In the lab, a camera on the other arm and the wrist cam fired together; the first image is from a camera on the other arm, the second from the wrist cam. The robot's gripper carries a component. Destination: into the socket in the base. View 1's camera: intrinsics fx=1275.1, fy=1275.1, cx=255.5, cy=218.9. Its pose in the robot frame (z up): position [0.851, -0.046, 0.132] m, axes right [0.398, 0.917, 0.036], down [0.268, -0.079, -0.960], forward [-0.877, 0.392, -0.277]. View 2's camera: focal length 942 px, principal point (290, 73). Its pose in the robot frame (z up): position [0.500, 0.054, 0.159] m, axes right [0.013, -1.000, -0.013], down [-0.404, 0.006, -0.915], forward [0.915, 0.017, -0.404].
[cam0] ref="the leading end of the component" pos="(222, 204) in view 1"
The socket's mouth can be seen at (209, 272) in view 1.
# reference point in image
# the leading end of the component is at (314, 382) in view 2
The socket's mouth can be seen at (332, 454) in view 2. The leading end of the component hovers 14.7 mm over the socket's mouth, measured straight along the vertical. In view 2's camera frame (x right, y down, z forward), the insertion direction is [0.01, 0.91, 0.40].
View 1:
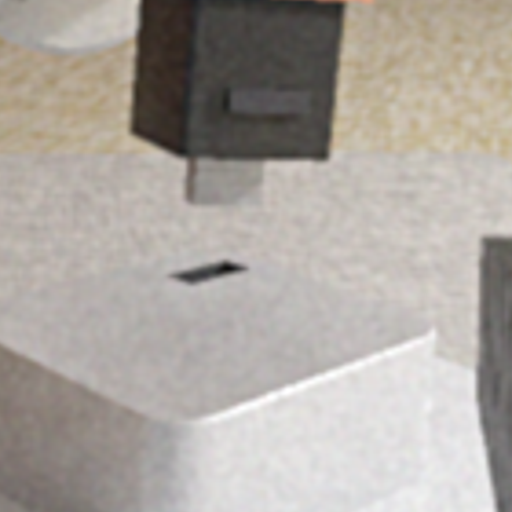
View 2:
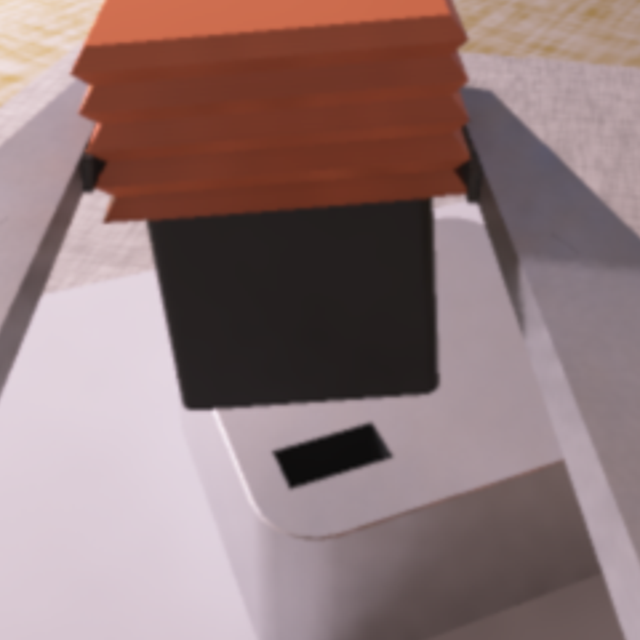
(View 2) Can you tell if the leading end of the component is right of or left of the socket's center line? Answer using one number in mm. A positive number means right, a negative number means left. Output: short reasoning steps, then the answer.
Tip at (314, 382), socket at (332, 454)
Gap along the axis ≈ 14.7 mm
Pushed straight in, it lands at (315, 456)
Its miss has a component of 17.5 px left
Scale that way ≈ 6.42 px/mm
Offset = 17.5 / 6.42 = 2.7 mm
=> -2.7
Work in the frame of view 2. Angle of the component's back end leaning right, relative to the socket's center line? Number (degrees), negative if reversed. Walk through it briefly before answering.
Tip at (314, 382)
50 mm back along its center line: (281, 86)
If it were straight, that would be at (314, 77)
The difference has a component of 31.7 px left
At about 7.87 px/mm, that's 31.7 / 7.87 = 4.0 mm
Its back end leans asin(4.0 / 50) = 5° that way, so its tip points right
=> -5
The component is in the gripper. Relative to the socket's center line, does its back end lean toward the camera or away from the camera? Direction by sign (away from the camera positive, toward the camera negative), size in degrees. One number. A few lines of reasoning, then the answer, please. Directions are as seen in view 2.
Tip at (314, 382)
50 mm back along its center line: (281, 86)
If it were straight, that would be at (314, 77)
The difference has a component of 7.7 px toward the camera
At about 3.25 px/mm, that's 7.7 / 3.25 = 2.4 mm
Its back end leans asin(2.4 / 50) = 3° that way, so its tip points away from the camera
=> -3
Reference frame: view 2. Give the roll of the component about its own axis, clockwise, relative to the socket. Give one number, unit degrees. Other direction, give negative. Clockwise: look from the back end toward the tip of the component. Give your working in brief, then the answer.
Across its tip, its midline runs from (267, 386) to (363, 379)
Matched to the socket, that would run from (269, 398) to (358, 367)
So it's rolled about 20° clockwise
=> 20
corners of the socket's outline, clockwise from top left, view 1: (165, 275), (225, 259), (251, 268), (191, 285)
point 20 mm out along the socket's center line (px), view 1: (211, 181)
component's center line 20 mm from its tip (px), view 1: (230, 110)
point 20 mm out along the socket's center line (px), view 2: (333, 352)
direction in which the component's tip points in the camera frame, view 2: [0.09, 0.89, 0.44]
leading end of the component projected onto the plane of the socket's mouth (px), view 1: (220, 270)
